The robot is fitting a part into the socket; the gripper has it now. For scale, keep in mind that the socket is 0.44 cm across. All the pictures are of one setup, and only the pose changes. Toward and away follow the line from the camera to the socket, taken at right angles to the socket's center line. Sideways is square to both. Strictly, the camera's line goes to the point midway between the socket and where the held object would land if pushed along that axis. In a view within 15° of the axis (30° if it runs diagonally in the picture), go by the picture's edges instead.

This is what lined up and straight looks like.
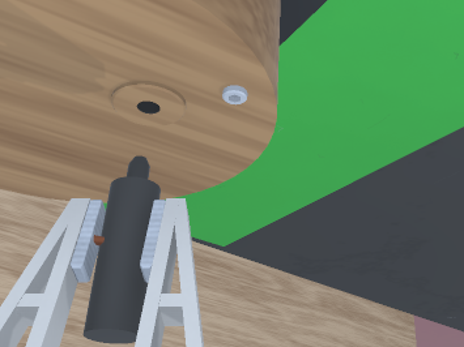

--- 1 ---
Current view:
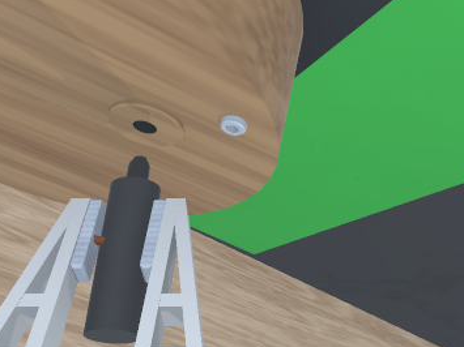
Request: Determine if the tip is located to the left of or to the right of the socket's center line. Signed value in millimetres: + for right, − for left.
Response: 1.1
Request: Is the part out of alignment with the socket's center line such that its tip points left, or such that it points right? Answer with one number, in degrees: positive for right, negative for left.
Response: -8
